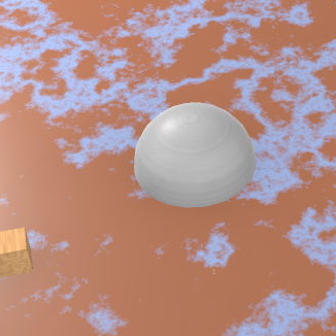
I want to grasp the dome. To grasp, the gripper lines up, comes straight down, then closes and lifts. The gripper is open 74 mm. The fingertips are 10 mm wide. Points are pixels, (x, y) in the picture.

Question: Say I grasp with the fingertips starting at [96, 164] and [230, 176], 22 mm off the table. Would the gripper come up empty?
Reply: Yes
